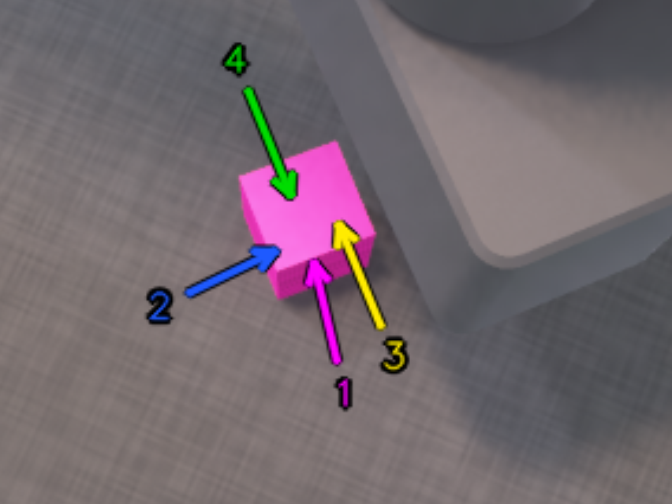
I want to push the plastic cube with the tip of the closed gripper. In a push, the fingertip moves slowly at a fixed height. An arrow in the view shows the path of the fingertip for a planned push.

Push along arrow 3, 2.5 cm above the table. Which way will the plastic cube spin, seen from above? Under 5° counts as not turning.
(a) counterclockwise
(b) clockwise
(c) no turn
a
